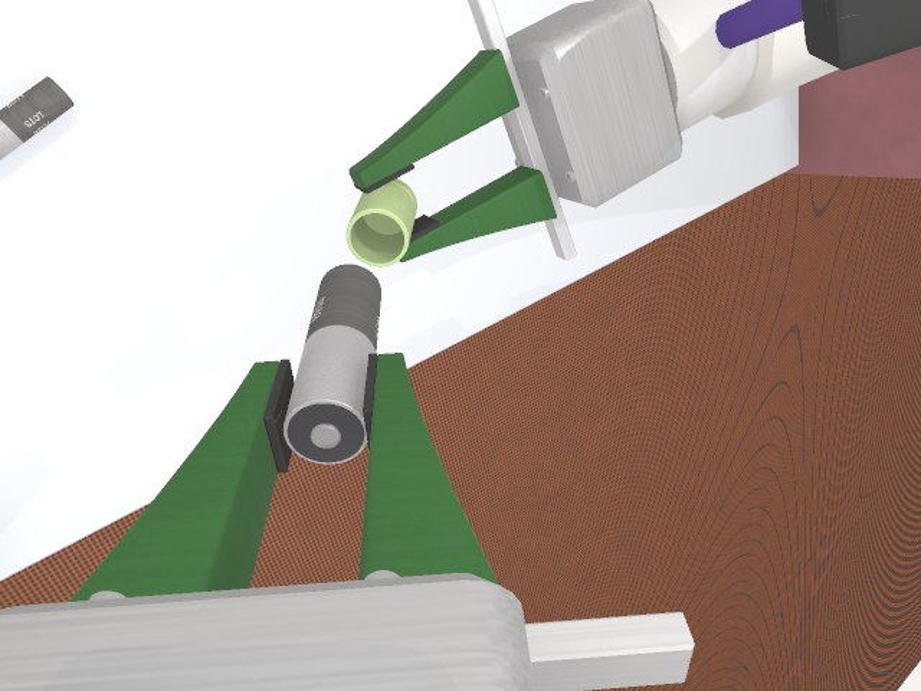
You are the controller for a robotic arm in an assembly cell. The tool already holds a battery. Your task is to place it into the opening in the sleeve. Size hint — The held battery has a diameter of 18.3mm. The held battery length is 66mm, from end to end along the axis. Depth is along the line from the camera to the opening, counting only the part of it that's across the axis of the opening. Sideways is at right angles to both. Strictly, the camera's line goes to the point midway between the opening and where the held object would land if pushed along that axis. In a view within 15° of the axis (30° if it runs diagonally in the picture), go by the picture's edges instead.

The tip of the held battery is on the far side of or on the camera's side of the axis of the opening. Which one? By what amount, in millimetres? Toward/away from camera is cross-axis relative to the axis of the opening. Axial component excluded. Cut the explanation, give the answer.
4 mm to the camera's side
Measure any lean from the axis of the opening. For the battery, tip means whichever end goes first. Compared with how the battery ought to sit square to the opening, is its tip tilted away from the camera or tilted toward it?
Away from the camera
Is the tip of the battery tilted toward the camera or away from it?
away
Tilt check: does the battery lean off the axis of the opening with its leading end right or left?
Left
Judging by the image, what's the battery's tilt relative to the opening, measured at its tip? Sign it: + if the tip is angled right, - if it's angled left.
-5°
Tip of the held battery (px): (350, 291)
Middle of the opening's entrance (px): (377, 238)
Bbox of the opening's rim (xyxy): [350, 213, 404, 263]
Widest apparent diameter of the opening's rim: 55 px
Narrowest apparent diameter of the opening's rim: 49 px
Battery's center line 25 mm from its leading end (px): (343, 335)
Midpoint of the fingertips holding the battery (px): (334, 382)
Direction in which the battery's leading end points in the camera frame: [-0.06, -0.54, 0.84]
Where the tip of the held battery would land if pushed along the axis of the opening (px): (374, 227)
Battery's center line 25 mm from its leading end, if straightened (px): (334, 336)
